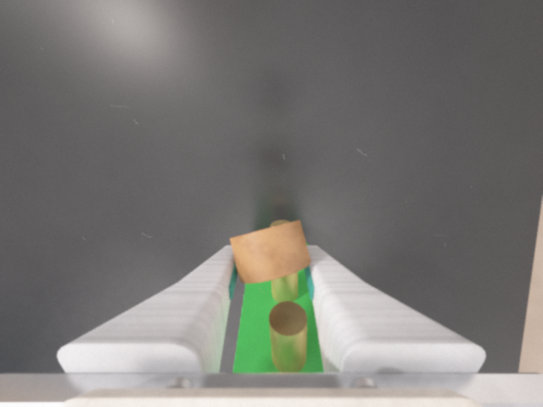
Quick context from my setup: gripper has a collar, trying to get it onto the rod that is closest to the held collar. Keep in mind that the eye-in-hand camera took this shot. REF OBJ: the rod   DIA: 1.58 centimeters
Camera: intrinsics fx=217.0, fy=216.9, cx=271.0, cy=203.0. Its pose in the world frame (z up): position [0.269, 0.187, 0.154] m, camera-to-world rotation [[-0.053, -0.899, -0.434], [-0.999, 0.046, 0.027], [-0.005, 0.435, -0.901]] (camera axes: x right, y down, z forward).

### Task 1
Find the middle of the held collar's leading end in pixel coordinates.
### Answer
(275, 270)
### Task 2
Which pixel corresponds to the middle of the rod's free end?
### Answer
(287, 317)
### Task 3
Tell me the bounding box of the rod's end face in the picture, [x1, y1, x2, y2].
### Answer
[268, 301, 307, 335]
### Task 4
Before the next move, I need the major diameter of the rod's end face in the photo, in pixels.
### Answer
38
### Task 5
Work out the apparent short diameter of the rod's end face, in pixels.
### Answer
35
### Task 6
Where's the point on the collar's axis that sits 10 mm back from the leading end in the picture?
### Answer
(269, 246)
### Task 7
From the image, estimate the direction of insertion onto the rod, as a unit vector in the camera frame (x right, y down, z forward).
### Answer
[0.05, 0.90, 0.43]
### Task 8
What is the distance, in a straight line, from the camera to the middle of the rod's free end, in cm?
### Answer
10.1 cm
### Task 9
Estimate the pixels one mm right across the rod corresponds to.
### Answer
2.4
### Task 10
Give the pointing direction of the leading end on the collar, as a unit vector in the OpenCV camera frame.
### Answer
[0.25, 0.96, -0.10]
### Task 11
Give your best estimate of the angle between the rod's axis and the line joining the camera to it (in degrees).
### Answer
37
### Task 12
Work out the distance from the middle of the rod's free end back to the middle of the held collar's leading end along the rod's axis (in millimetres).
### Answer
18
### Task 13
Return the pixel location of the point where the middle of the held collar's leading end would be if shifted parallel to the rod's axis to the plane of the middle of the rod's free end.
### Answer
(277, 301)
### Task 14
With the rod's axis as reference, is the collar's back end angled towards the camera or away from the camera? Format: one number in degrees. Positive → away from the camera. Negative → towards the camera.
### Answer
+31
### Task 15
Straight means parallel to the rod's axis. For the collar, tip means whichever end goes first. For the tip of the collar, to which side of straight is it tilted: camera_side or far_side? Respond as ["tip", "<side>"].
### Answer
["tip", "camera_side"]
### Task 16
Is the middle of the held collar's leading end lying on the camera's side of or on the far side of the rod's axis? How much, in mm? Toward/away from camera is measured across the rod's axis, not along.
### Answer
8 mm to the far side
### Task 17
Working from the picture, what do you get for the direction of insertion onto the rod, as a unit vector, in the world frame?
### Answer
[-1.00, 0.00, 0.00]
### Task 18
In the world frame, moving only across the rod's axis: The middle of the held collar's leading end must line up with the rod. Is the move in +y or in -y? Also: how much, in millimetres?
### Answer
4 mm -y
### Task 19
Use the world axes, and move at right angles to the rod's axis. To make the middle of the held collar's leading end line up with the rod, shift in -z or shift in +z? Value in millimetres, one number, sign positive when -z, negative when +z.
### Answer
-8
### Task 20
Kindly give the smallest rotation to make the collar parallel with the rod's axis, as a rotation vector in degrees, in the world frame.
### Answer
[0, -31, -13]
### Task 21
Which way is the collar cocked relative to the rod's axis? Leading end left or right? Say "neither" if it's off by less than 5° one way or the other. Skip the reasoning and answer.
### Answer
right
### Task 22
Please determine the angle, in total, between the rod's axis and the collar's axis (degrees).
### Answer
33
